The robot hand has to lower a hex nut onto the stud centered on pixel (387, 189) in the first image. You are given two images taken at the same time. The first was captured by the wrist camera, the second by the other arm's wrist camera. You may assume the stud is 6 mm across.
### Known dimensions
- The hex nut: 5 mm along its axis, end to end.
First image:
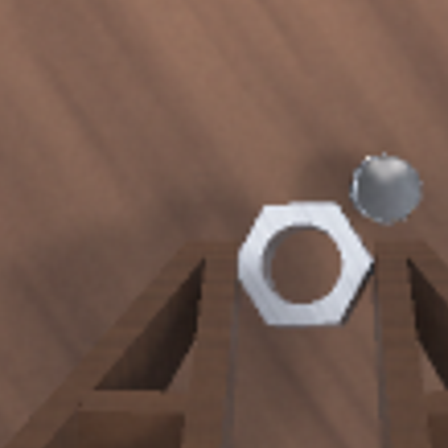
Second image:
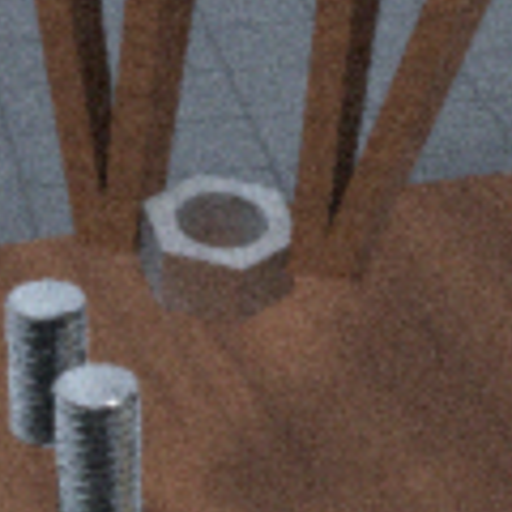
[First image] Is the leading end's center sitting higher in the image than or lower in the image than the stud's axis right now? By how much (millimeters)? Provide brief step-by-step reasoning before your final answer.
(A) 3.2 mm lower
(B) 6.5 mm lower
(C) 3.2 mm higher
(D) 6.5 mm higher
Leading end at [309, 269], stud at [387, 189]
Gap along the axis ≈ 5.8 mm
Pushed straight on, it lands at [309, 265]
Its miss has a component of 76.1 px toward the bottom of the picture
Scale that way ≈ 11.67 px/mm
Offset = 76.1 / 11.67 = 6.5 mm
Final answer: B

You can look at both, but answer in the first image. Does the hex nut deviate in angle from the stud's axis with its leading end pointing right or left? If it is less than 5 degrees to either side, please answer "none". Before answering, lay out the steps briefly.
Leading end at [309, 269]
10 mm back along its center line: [292, 258]
If it were straight, that would be at [310, 276]
The difference has a component of 17.5 px left
At about 13.19 px/mm, that's 17.5 / 13.19 = 1.3 mm
Its rear end leans asin(1.3 / 10) = 7° that way, so its leading end points right
Final answer: Right

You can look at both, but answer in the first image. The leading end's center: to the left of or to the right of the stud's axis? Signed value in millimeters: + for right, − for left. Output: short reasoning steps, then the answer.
Leading end at [309, 269], stud at [387, 189]
Gap along the axis ≈ 5.8 mm
Pushed straight on, it lands at [309, 265]
Its miss has a component of 77.6 px left
Scale that way ≈ 11.78 px/mm
Offset = 77.6 / 11.78 = 6.6 mm
Final answer: -6.6

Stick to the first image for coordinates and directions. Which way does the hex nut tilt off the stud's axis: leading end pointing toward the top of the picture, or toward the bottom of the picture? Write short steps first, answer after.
Leading end at [309, 269]
10 mm back along its center line: [292, 258]
If it were straight, that would be at [310, 276]
The difference has a component of 18.3 px toward the top of the picture
At about 13.03 px/mm, that's 18.3 / 13.03 = 1.4 mm
Its rear end leans asin(1.4 / 10) = 8° that way, so its leading end points toward the bottom of the picture
Final answer: Down
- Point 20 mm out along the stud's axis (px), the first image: [400, 191]
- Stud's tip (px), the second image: [96, 383]
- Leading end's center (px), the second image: [215, 279]
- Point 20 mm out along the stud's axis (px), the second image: [90, 117]
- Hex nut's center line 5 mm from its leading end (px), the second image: [221, 221]
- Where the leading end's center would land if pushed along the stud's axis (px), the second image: [215, 352]
